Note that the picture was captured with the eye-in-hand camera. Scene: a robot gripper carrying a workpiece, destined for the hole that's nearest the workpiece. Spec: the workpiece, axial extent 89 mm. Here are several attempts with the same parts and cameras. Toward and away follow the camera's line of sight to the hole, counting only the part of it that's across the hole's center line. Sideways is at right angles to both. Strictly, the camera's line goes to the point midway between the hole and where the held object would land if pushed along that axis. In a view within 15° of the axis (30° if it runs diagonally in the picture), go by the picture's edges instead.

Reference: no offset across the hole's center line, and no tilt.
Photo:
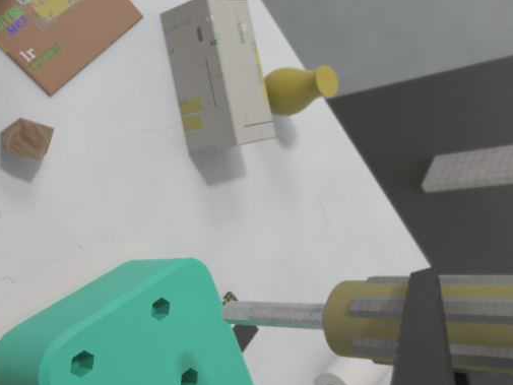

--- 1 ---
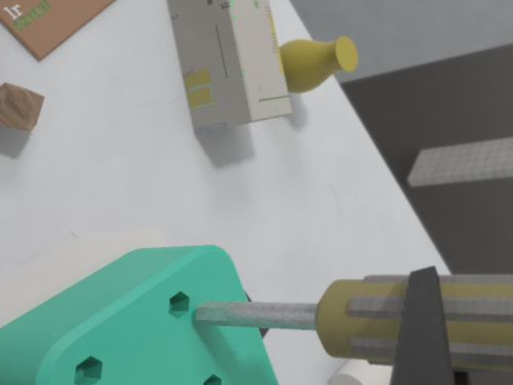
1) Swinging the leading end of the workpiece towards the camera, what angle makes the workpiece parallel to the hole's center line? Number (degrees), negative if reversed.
-5.9
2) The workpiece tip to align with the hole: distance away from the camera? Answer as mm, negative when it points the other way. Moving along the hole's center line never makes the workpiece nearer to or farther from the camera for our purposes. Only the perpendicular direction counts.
-5
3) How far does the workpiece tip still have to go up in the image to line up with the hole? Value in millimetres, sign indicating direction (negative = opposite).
1

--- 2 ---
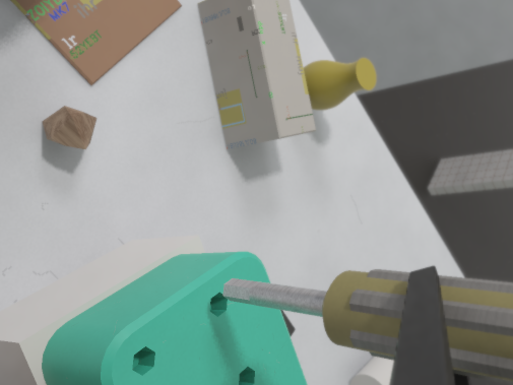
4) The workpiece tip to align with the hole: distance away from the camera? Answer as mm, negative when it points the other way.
4
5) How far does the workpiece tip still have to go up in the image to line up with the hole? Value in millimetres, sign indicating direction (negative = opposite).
-4

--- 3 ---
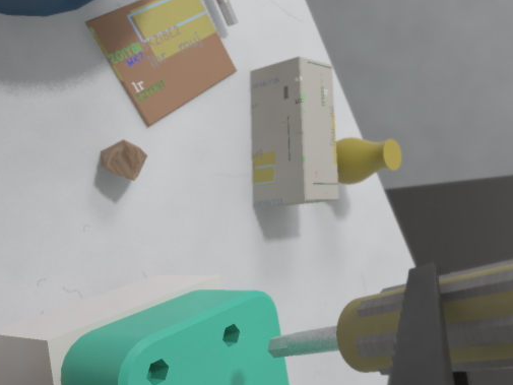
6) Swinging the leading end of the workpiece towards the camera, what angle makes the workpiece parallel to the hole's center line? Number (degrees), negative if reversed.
14.8
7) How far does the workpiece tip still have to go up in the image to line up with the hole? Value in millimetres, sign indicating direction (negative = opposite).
2

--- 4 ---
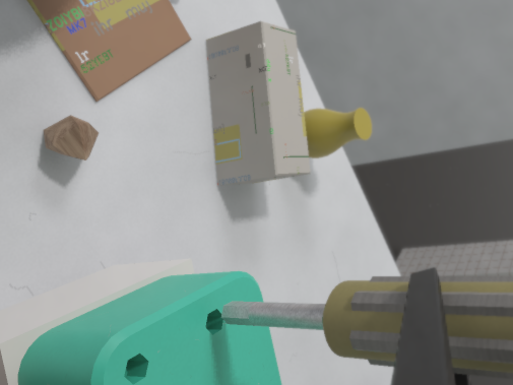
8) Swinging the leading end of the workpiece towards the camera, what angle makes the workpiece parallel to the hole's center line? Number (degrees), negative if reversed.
4.8
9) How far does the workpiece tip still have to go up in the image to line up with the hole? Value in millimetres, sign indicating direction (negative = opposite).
-2
